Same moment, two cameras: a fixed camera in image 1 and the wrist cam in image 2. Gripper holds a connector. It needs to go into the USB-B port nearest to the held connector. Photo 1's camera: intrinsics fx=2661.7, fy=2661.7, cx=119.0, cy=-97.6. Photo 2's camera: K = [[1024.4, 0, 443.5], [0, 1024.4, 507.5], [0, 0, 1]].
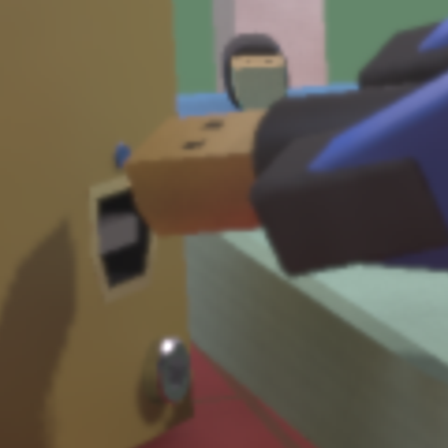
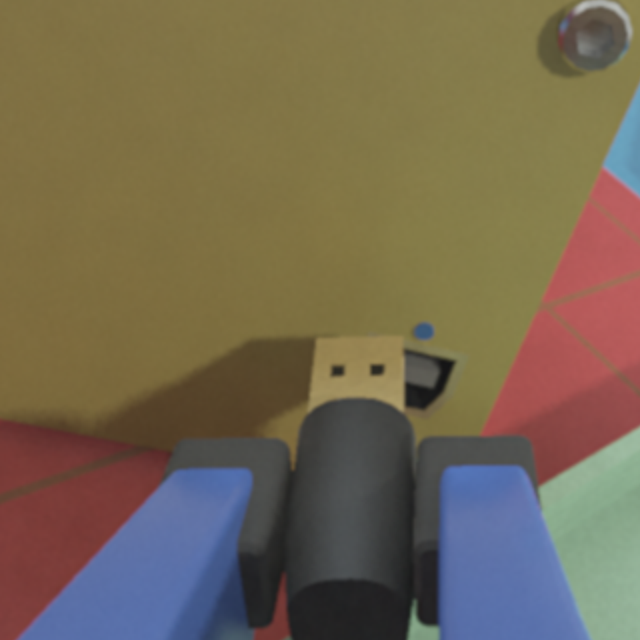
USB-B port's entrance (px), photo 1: (124, 235)
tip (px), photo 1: (156, 180)
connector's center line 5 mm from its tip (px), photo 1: (209, 176)
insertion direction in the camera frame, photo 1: [-0.86, 0.01, 0.52]
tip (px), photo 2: (362, 368)
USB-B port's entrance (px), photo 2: (406, 378)
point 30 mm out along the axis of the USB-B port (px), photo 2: (400, 609)
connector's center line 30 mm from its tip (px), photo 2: (350, 598)
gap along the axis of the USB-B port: 6.9 mm
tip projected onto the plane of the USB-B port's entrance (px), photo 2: (365, 322)
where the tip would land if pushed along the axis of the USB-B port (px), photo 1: (83, 177)

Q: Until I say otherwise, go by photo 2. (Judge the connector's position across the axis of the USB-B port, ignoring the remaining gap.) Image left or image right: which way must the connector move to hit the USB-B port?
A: Image right

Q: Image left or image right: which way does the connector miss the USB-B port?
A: Image left

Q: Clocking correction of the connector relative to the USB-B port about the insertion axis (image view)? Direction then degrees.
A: CW 17.3 deg

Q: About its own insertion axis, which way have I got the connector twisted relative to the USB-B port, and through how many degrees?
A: Counterclockwise, through 17.3 degrees.

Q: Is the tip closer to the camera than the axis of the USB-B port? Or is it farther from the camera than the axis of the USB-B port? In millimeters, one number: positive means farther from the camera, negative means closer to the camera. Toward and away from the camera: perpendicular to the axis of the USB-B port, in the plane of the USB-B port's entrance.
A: -7.2

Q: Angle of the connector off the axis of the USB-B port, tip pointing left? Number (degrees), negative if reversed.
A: 0.8

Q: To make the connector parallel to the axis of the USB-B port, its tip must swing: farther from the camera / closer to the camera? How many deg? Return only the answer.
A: closer, 6.5°

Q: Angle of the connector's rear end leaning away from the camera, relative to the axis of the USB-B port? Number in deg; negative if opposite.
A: -6.5

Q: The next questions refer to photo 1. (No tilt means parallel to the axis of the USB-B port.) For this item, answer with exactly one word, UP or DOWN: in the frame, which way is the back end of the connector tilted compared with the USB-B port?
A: UP
